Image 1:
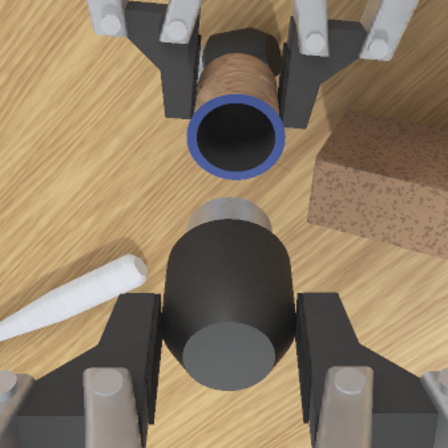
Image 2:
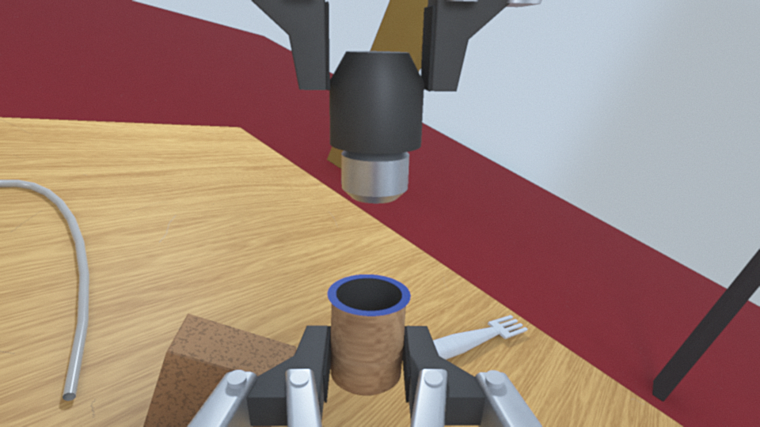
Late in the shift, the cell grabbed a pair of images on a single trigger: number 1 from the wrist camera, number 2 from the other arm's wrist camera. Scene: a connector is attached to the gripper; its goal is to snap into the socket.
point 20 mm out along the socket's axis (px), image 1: [234, 185]
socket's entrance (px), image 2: [369, 293]
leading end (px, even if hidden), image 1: [229, 225]
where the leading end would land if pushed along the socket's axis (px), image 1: [231, 159]
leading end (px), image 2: [374, 196]
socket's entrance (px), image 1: [236, 138]
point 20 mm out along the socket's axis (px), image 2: [371, 225]

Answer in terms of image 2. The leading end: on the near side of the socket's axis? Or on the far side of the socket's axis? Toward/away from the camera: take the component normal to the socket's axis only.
far side

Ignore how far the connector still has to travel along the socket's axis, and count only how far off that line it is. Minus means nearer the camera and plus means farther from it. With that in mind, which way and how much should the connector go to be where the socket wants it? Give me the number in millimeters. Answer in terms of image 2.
-5.8 mm

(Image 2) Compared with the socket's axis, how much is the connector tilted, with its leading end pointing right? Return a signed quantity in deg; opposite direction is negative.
+1

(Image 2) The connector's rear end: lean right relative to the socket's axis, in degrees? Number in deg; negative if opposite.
-1
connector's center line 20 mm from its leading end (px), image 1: [228, 291]
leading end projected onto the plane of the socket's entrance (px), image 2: [370, 283]

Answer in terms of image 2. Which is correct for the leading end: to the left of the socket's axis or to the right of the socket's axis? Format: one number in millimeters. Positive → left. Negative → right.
-0.4
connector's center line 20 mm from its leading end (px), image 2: [376, 120]
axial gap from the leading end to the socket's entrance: 26.0 mm

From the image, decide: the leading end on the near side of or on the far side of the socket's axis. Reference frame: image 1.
far side
